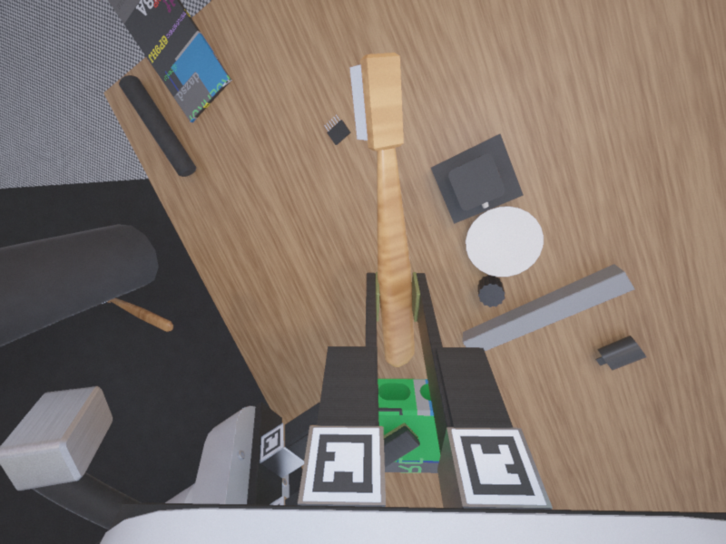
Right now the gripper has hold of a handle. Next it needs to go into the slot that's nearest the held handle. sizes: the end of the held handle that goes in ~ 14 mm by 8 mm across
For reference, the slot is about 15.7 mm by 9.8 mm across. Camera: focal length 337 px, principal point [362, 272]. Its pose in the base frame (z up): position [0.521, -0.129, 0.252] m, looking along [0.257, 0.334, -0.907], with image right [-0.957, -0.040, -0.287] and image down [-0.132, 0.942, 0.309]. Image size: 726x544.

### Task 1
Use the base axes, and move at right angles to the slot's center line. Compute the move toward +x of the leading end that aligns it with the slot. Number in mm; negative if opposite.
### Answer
1.7
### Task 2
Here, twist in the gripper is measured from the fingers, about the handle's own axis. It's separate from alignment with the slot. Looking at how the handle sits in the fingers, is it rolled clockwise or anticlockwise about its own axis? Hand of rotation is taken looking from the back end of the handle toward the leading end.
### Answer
anticlockwise
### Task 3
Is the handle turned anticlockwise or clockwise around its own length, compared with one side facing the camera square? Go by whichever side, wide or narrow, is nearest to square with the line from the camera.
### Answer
anticlockwise
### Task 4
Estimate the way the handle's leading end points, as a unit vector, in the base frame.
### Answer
[-0.09, 0.98, -0.18]
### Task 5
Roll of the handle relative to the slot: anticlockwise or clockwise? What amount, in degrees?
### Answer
30° anticlockwise
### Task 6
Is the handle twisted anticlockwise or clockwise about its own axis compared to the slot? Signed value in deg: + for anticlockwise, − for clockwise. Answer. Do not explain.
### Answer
30
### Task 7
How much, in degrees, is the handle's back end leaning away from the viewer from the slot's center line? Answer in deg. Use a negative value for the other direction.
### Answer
5
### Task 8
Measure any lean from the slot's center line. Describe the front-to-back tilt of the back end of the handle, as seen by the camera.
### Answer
Leaning away from the camera
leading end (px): [400, 361]
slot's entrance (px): [394, 391]
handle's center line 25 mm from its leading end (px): [397, 316]
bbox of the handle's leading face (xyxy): [391, 356, 408, 367]
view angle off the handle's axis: 47°
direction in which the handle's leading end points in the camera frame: [0.10, 0.88, 0.46]
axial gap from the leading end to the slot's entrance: 21.4 mm
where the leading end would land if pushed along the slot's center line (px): [397, 391]
